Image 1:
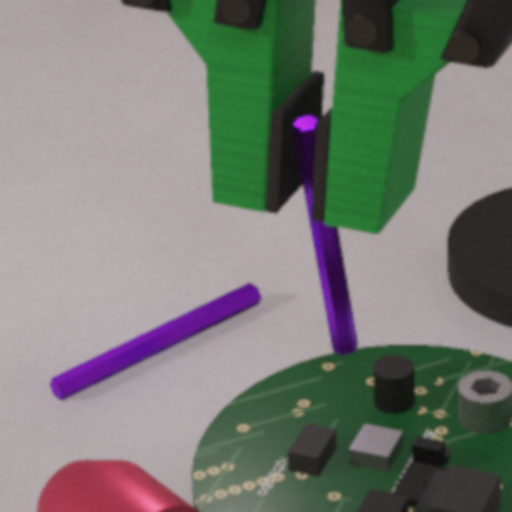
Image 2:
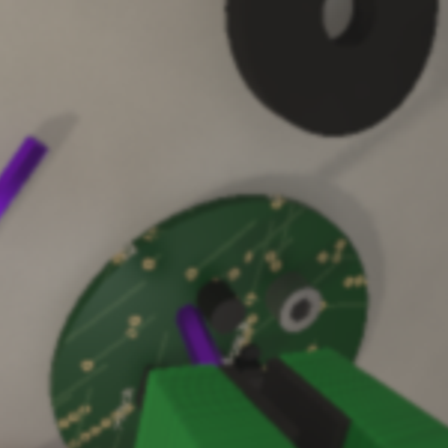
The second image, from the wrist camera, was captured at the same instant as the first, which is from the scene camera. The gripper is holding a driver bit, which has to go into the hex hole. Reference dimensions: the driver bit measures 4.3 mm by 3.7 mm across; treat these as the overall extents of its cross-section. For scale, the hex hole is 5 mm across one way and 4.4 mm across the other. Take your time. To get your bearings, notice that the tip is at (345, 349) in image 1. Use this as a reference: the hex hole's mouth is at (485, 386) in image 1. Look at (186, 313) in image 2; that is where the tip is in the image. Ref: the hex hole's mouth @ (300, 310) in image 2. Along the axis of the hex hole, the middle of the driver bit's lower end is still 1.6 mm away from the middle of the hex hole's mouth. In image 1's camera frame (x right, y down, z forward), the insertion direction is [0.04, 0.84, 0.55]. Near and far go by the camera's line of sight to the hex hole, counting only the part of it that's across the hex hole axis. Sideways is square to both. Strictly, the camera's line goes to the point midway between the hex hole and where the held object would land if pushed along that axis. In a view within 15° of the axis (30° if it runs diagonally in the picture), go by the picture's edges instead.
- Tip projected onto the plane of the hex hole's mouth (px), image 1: (346, 357)
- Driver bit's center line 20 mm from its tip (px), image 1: (327, 245)
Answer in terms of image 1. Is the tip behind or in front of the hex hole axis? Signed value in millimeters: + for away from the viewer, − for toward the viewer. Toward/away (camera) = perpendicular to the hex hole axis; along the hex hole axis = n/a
8.9
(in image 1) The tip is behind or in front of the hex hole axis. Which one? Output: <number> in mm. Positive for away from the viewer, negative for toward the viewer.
8.9
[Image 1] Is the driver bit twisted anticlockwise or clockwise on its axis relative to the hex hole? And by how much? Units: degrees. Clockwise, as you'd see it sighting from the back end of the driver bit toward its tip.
Hard to tell from this view: probably between 18° clockwise and 11° anticlockwise. A closer look or another angle would help.
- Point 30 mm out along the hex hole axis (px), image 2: (391, 415)
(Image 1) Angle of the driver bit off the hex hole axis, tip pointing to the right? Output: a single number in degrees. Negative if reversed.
6
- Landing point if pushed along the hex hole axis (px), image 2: (183, 308)
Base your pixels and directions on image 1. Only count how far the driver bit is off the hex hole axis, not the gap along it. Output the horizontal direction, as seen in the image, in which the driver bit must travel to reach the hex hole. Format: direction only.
right
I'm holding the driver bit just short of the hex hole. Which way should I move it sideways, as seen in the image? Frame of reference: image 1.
Right.
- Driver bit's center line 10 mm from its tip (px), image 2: (202, 350)
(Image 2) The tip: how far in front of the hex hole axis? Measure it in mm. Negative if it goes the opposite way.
18.3
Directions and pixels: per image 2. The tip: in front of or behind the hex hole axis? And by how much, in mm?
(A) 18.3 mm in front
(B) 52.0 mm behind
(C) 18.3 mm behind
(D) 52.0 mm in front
A
